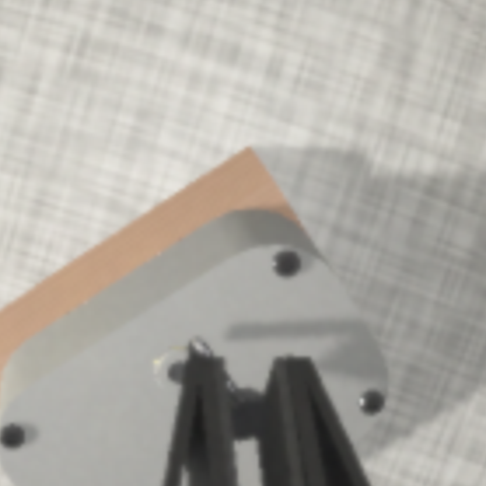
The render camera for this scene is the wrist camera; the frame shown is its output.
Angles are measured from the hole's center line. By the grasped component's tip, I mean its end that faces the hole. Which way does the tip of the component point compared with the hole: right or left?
Left

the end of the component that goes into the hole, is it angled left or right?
left

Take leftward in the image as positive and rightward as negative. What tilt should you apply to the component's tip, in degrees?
-12°

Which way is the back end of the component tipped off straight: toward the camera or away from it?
The back end is tipped away from the camera.

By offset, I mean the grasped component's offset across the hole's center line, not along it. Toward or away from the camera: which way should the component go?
Away from the camera

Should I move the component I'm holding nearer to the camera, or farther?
I should move it farther.

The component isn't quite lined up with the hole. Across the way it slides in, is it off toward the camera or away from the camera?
toward

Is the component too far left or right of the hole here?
right

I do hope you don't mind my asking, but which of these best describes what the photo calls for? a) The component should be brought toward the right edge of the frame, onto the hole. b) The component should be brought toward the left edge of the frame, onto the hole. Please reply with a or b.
b

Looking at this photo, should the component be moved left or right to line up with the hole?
It should be moved left.
